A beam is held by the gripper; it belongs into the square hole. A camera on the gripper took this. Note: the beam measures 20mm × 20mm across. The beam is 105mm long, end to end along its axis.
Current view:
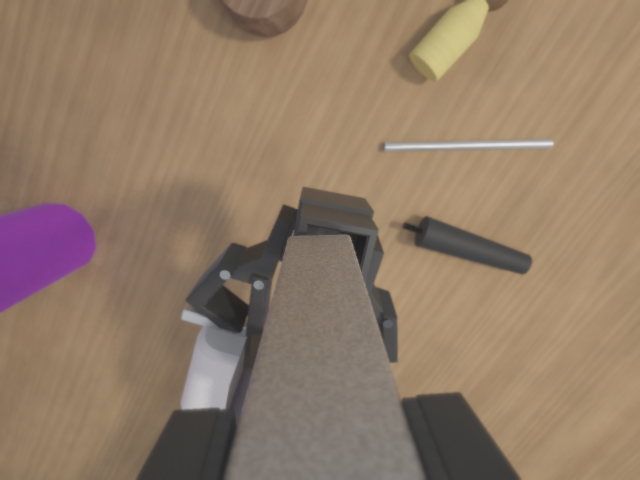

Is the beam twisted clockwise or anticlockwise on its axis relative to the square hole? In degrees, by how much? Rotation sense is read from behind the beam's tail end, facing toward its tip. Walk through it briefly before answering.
Across its tip, its midline runs from (289, 265) to (350, 264)
Matched to the square hole, that would run from (289, 259) to (350, 270)
So it's rolled about 12° anticlockwise
=> 12° anticlockwise
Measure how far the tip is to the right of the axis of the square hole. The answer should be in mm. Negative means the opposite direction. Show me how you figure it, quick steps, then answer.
Tip at (319, 264), square hole at (331, 259)
Gap along the axis ≈ 7.1 mm
Pushed straight in, it lands at (319, 257)
Its miss has a component of 11.9 px to the left
Scale that way ≈ 2.91 px/mm
Offset = 11.9 / 2.91 = 4.1 mm
=> -4.1
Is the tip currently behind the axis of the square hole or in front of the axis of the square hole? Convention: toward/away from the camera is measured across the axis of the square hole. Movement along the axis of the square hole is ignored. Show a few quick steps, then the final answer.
Tip at (319, 264), square hole at (331, 259)
Gap along the axis ≈ 7.1 mm
Pushed straight in, it lands at (319, 257)
Its miss has a component of 3.2 px toward the viewer
Scale that way ≈ 2.73 px/mm
Offset = 3.2 / 2.73 = 1.2 mm
=> In front
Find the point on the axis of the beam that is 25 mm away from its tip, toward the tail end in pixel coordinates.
(320, 299)
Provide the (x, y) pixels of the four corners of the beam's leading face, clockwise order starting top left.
(287, 236), (350, 234), (350, 292), (290, 293)
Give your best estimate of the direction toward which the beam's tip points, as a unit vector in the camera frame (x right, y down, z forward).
[0.00, -0.30, 0.96]
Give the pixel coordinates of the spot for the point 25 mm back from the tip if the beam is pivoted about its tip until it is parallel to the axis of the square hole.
(320, 299)
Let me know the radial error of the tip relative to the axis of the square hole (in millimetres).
4.3
